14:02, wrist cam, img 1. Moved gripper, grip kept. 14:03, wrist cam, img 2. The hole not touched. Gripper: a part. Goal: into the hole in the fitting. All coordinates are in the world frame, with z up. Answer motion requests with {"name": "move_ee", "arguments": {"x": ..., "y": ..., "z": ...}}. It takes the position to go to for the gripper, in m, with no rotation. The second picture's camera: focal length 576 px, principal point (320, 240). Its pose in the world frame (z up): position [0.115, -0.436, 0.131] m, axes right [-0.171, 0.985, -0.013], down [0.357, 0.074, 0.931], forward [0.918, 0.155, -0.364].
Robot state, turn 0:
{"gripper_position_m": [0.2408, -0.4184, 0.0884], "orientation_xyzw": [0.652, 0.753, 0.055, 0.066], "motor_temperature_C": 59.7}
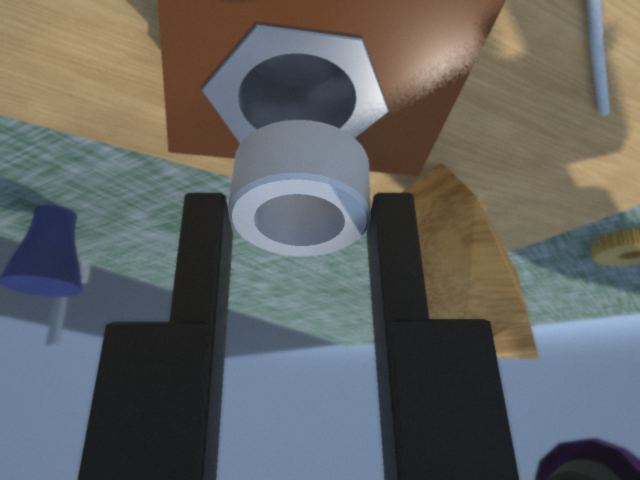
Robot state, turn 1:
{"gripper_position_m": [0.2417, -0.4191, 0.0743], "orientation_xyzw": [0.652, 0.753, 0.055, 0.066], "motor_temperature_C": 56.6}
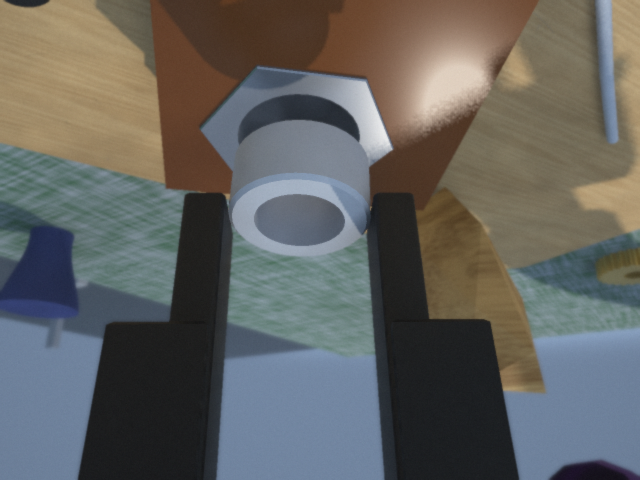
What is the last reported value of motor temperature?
56.6 C
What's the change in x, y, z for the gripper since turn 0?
[0.0009, -0.0007, -0.0141]
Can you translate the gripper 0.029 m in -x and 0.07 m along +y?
{"name": "move_ee", "arguments": {"x": 0.2127, "y": -0.3491, "z": 0.0743}}
